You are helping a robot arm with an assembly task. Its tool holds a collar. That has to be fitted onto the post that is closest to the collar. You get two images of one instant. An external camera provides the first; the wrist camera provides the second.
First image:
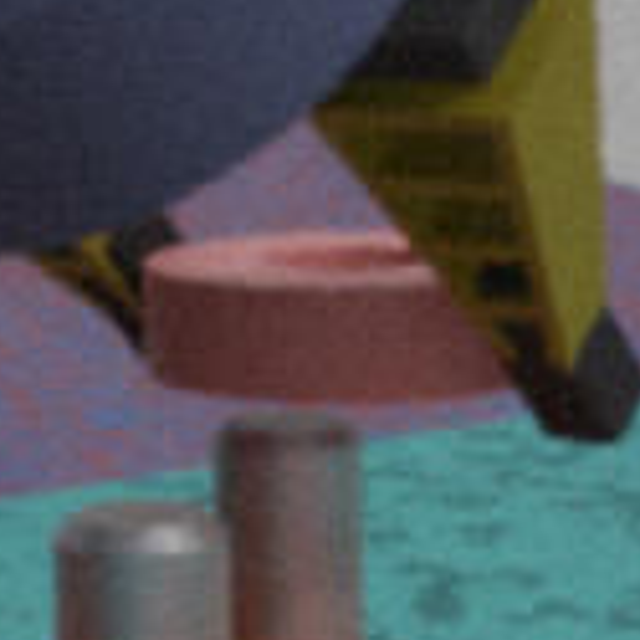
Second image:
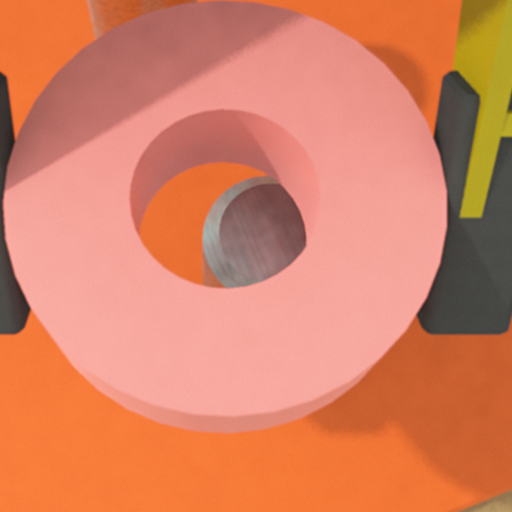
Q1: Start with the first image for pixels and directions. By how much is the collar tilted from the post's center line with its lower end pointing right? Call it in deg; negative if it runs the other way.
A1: 0
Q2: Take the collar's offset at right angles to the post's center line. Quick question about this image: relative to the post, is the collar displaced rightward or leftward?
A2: It's displaced rightward.
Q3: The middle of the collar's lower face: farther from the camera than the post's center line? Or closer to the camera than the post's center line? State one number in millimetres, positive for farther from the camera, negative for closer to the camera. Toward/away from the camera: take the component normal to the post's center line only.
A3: -1.2
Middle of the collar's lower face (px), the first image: [348, 368]
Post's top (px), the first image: [287, 420]
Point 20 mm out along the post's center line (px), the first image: [285, 241]
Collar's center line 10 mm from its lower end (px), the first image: [347, 278]
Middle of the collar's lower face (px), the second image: [222, 240]
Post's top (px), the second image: [271, 232]
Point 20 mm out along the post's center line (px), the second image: [287, 158]
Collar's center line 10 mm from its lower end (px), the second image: [224, 205]
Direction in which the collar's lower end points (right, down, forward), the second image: [0.00, 0.21, 0.98]
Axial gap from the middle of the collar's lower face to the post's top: 6.0 mm
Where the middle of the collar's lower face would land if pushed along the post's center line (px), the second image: [221, 257]
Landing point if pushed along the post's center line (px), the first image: [348, 422]
